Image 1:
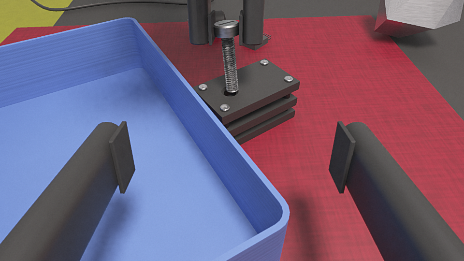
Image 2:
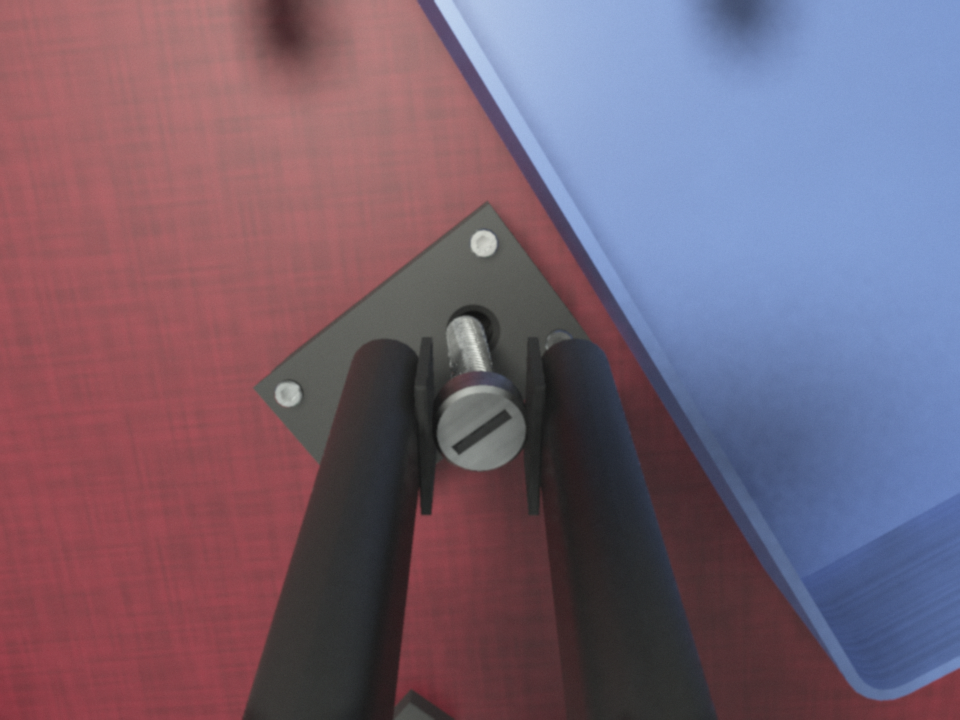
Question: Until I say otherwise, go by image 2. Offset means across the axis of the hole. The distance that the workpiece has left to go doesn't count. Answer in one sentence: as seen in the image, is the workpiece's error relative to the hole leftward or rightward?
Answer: Its error is leftward.
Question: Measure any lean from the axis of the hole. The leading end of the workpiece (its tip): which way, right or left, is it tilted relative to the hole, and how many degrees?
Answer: Left, 4°
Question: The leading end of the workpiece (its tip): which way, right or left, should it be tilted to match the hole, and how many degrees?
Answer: Right, 4°
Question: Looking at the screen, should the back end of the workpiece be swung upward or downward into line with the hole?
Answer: upward
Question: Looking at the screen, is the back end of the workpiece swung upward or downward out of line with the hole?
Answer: downward
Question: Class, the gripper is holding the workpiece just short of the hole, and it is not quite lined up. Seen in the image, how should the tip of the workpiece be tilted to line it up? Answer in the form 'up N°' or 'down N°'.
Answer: down 10°
